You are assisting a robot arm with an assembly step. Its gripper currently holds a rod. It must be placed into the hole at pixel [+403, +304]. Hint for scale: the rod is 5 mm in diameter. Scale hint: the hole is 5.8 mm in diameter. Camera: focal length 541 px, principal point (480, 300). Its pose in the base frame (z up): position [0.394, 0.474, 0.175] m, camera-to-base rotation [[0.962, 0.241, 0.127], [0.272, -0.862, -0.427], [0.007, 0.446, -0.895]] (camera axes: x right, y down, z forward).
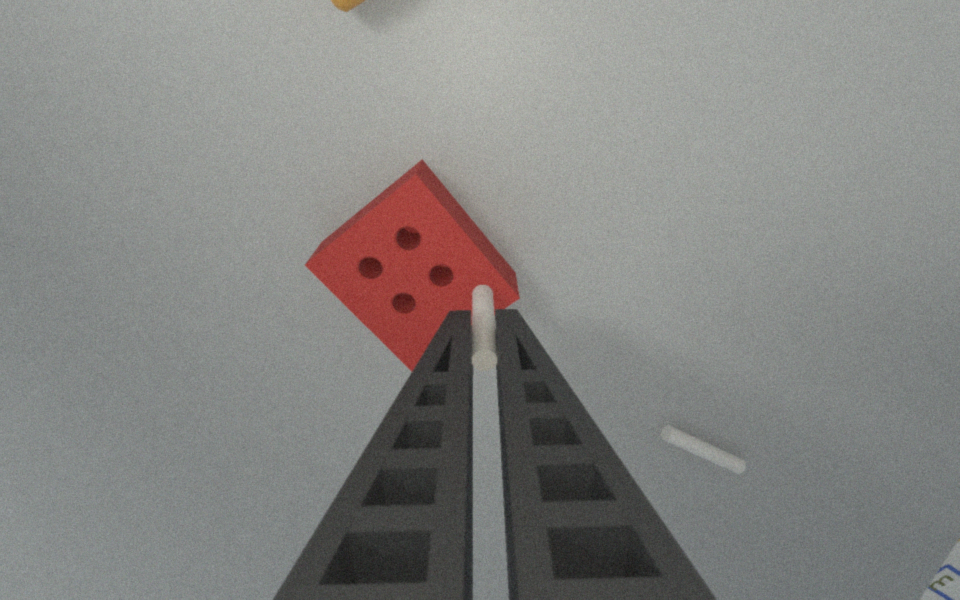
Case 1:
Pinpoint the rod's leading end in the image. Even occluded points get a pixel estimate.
(482, 293)

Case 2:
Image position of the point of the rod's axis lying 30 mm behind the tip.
(484, 360)

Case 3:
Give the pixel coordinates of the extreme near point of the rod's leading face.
(484, 284)

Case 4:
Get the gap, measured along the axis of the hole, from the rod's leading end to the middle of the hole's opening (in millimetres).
1 mm

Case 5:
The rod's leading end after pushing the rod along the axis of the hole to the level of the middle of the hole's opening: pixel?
(482, 291)

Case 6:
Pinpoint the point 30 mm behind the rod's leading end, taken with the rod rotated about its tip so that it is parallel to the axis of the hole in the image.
(484, 360)

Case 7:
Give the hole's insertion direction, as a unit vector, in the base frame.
[0.00, 0.00, -1.00]

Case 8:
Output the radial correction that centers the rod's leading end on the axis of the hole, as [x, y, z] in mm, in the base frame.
[-18.1, -8.7, 0.0]

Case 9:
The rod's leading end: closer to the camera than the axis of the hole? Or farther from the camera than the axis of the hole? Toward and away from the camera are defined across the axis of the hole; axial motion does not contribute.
closer

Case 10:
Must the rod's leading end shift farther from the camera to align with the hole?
yes

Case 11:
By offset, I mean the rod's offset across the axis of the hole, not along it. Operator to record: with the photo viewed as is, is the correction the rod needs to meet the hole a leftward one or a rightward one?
Leftward

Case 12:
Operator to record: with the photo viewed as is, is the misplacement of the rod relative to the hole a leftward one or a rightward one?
Rightward
